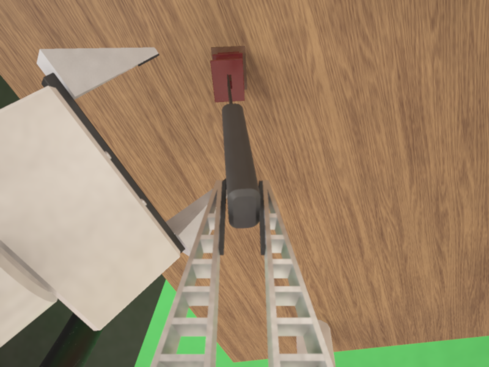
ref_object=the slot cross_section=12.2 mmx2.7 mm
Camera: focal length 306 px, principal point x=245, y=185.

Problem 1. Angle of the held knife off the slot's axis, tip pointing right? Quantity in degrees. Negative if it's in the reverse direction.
-5
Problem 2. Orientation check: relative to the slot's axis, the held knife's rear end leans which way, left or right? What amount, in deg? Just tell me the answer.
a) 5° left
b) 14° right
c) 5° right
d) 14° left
c
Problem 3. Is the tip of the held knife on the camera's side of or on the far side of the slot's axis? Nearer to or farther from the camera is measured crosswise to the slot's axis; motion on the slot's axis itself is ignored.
camera's side
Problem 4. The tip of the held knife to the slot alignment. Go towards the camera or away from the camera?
away
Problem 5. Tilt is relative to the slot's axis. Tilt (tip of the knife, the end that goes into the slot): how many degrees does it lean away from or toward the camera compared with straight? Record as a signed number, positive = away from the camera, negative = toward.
-2°
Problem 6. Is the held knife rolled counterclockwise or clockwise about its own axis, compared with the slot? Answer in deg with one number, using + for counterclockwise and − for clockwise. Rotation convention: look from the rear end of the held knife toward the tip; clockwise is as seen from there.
-3
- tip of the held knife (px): x=228, y=81
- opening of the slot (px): x=230, y=81
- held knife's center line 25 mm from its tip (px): x=229, y=92
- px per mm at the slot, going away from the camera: 1.2
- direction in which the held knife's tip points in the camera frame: [-0.09, -0.61, 0.79]
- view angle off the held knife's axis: 19°
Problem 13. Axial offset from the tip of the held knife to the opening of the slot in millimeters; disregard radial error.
Can't tell exactly from this far: probably 0 to 26 mm. A closer look would settle it.
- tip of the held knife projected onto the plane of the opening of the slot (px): x=229, y=73
